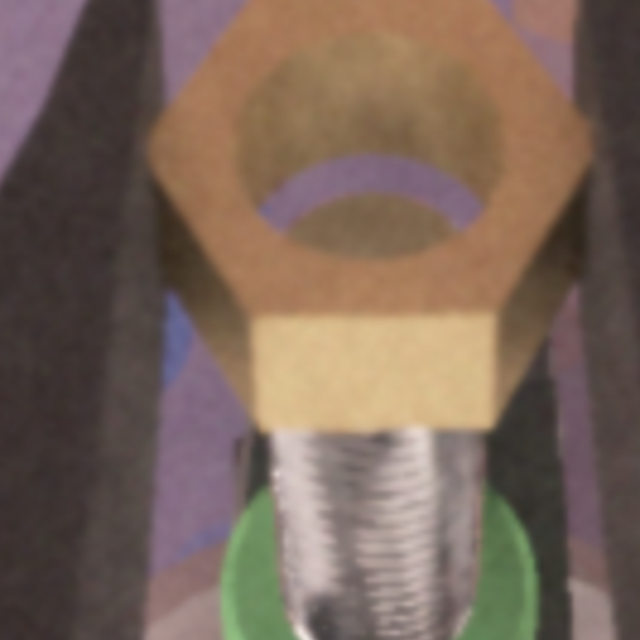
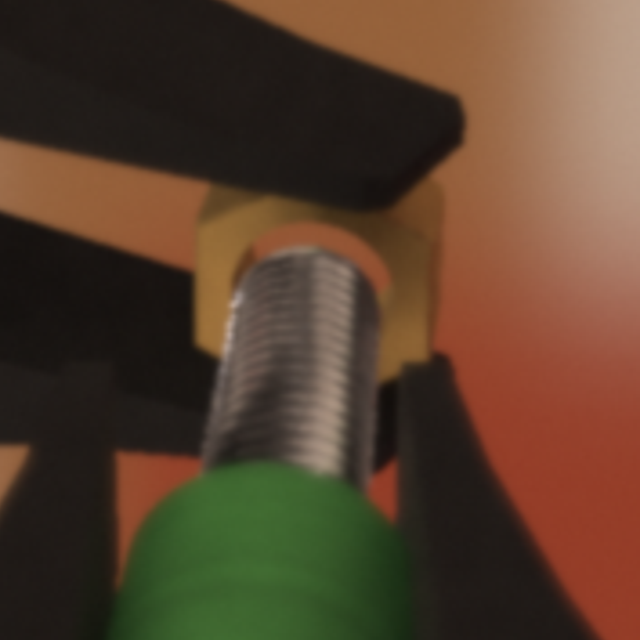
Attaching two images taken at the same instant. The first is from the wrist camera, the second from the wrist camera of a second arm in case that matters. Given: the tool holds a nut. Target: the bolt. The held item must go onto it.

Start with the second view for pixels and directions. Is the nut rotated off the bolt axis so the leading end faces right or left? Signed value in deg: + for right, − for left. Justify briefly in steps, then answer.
Leading end at (312, 296)
10 mm back along its center line: (331, 227)
If it were straight, that would be at (321, 227)
The difference has a component of 9.9 px right
At about 14.15 px/mm, that's 9.9 / 14.15 = 0.7 mm
Its rear end leans asin(0.7 / 10) = 4° that way, so its leading end points left
Answer: -4
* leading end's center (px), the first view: (372, 263)
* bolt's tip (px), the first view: (373, 286)
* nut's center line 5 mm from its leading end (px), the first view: (370, 194)
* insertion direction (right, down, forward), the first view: [0.03, 0.65, 0.76]
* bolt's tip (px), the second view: (307, 307)
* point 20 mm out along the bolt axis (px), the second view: (325, 174)
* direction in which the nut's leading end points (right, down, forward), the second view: [-0.16, 0.42, -0.89]
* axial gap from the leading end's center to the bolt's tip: 1.6 mm
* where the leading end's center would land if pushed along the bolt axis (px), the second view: (310, 308)
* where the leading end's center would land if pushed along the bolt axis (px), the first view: (372, 282)

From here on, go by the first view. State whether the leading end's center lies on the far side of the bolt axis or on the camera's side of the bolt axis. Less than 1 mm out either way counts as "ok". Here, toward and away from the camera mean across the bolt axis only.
ok
